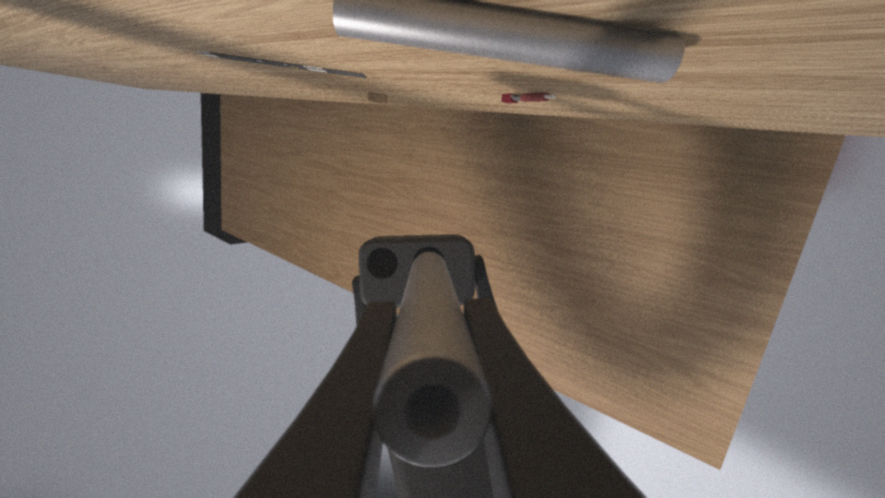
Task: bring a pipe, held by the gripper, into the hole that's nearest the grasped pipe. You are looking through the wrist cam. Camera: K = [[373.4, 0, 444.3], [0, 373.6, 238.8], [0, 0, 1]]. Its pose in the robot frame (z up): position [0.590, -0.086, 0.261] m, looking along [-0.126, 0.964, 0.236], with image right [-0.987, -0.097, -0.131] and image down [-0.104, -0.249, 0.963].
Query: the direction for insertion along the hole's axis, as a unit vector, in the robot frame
[-0.07, 0.98, 0.17]
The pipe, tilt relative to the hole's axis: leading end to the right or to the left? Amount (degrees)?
0 deg
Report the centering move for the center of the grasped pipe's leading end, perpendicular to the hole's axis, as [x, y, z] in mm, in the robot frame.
[0.2, 0.0, 0.0]
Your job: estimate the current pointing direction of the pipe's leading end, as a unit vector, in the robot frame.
[-0.07, 0.98, 0.17]
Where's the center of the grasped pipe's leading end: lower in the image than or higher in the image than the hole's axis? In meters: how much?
0.000 m
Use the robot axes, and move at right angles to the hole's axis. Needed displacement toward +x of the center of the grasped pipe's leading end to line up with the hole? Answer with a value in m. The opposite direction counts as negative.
0.000
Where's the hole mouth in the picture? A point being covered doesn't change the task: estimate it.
[428, 262]
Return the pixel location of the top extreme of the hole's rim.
[428, 246]
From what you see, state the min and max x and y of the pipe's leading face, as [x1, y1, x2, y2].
[411, 252, 446, 286]
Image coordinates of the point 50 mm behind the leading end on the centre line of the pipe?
[429, 291]
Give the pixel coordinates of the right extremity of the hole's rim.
[444, 261]
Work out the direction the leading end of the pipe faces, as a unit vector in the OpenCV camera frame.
[-0.05, -0.07, 1.00]
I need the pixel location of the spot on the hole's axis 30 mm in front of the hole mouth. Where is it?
[428, 270]
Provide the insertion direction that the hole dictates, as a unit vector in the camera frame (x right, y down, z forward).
[-0.05, -0.07, 1.00]
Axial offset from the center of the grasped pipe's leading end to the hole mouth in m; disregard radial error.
Hard to tell from nearly end-on: about 0.008 to 0.030 m. A look from the side would help.
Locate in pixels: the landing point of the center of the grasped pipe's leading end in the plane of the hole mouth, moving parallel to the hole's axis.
[429, 262]
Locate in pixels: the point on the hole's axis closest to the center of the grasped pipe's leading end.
[428, 269]
